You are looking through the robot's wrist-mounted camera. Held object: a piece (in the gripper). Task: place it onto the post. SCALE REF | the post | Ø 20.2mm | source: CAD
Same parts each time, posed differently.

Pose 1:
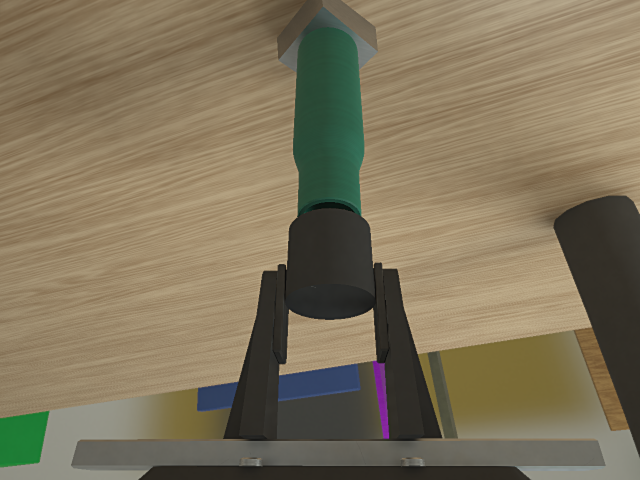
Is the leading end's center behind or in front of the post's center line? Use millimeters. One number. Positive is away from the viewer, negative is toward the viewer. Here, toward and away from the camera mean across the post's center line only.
0.0
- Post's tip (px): [329, 217]
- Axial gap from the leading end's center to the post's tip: 5.2 mm

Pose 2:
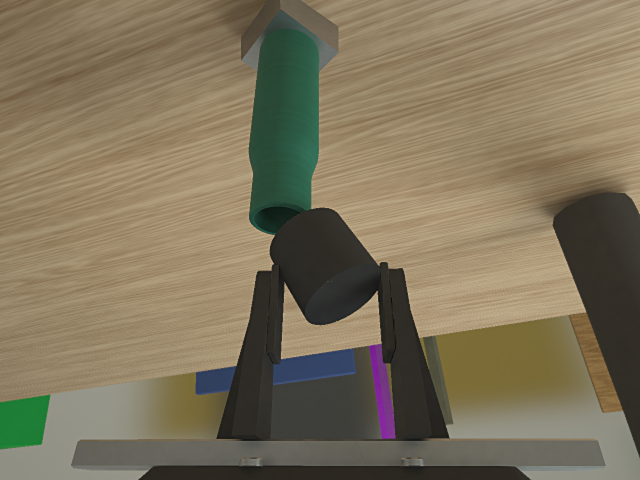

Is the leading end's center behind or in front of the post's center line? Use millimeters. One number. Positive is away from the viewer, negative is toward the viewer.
-3.7
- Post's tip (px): [280, 220]
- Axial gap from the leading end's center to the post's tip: 8.4 mm

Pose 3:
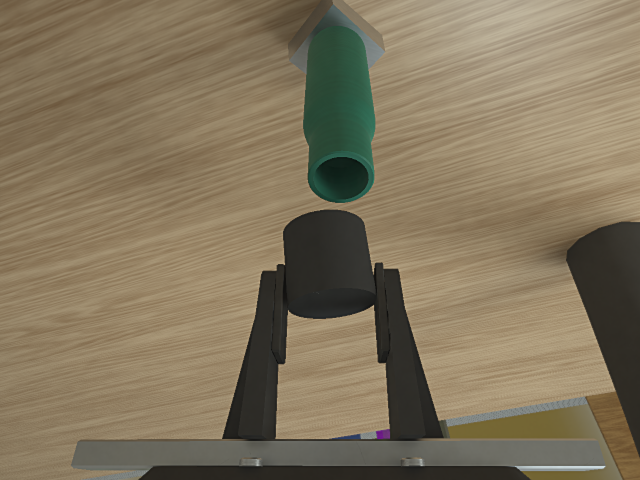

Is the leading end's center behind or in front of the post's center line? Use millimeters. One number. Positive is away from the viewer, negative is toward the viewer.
11.6
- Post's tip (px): [341, 179]
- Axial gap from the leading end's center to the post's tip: 10.2 mm

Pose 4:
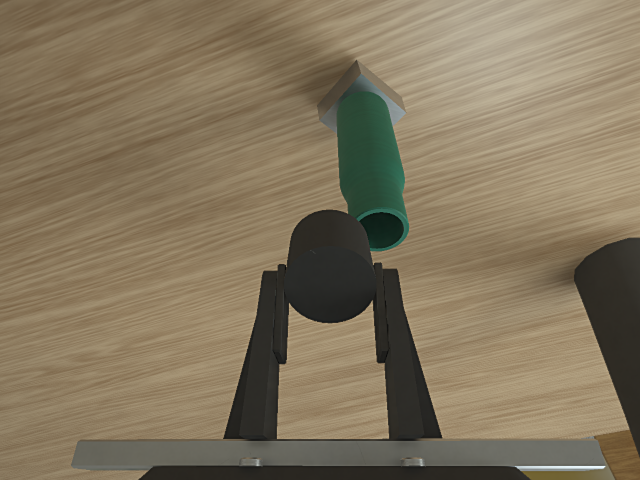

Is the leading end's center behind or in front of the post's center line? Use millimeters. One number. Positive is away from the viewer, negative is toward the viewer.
-3.3
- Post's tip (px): [379, 231]
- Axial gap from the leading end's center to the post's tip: 8.2 mm

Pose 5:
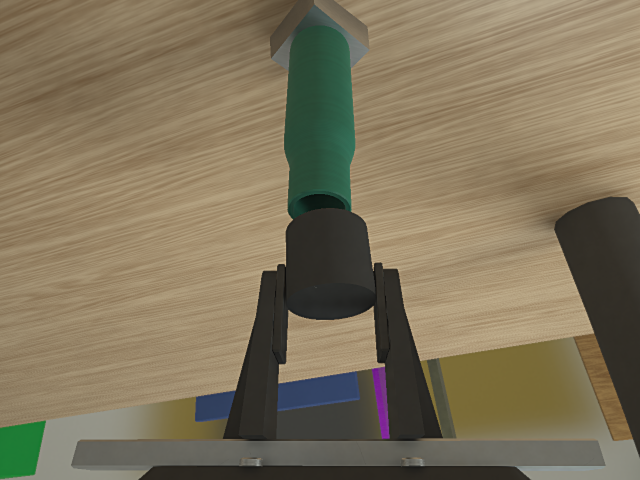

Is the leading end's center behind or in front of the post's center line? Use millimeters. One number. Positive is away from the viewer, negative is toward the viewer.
1.7
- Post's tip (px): [319, 210]
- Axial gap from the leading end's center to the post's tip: 6.8 mm

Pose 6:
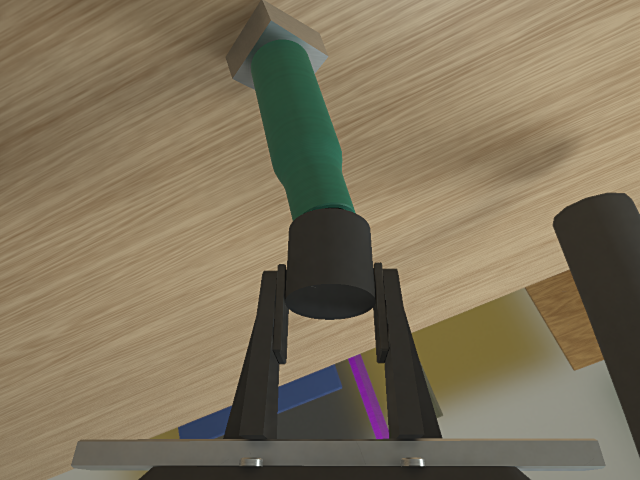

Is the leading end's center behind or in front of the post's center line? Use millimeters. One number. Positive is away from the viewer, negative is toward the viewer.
-2.7
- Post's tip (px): [325, 223]
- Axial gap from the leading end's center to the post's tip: 5.0 mm

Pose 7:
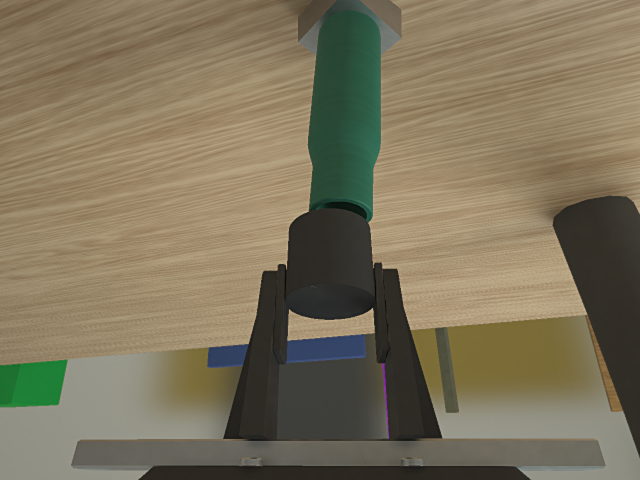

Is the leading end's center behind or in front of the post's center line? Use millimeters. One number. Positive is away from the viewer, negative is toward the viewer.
0.0
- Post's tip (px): [340, 215]
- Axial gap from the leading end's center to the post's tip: 5.9 mm
